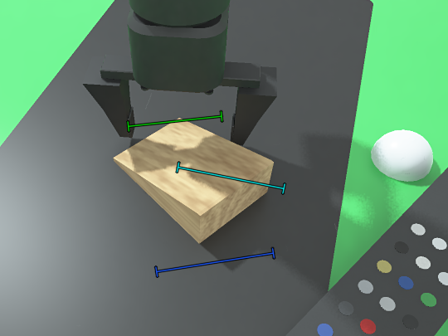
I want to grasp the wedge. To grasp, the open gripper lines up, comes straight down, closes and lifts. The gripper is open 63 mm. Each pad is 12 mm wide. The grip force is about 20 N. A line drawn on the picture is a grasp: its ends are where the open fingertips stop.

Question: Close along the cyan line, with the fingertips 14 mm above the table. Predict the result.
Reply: A finger hits the wedge on the way in.
